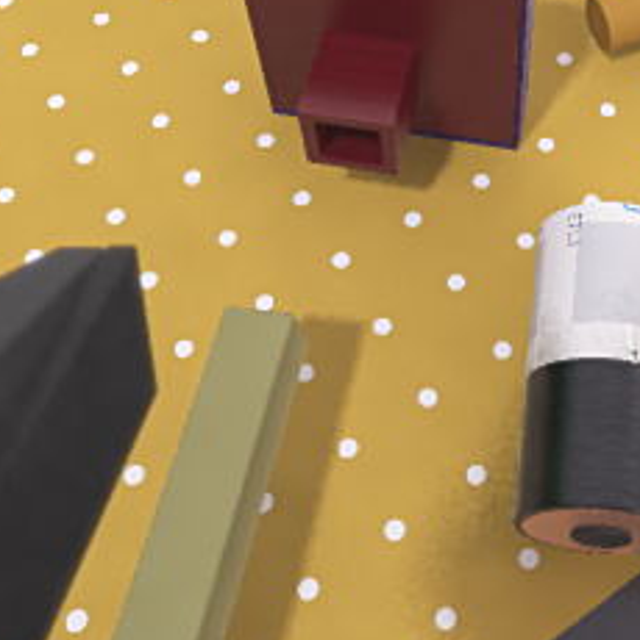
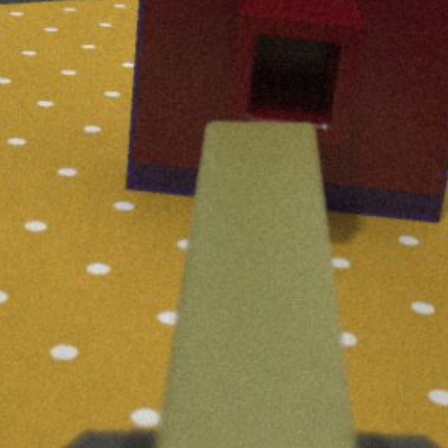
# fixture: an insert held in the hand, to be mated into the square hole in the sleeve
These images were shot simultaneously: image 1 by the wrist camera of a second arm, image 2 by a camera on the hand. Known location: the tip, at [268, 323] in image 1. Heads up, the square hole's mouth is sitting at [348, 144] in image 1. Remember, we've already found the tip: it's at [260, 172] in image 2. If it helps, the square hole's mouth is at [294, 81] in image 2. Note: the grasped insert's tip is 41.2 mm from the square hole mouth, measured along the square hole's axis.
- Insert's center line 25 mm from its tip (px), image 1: [226, 455]
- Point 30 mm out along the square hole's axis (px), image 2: [299, 143]
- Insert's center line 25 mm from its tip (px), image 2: [258, 256]
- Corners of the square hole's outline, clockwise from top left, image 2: [256, 34], [342, 44], [330, 126], [247, 117]
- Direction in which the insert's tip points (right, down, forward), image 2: [0.00, -0.40, 0.92]
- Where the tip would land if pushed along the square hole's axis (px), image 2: [261, 81]
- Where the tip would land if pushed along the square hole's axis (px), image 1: [324, 142]
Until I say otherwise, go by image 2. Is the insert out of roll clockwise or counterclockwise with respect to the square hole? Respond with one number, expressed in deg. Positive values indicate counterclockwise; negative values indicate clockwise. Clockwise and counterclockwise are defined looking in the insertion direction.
6
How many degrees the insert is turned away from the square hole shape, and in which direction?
6° counterclockwise
